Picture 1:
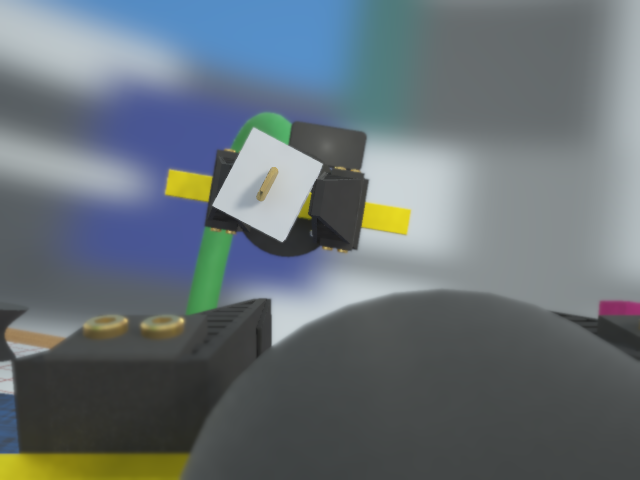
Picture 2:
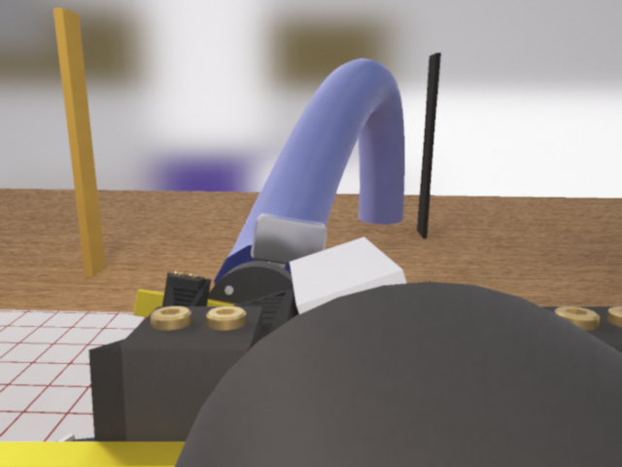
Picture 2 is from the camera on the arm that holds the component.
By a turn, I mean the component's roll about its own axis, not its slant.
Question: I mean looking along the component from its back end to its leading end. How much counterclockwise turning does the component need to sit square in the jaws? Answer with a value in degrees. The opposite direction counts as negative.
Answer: -18

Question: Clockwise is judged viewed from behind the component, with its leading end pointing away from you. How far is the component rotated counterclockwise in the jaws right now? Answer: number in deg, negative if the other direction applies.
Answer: 18
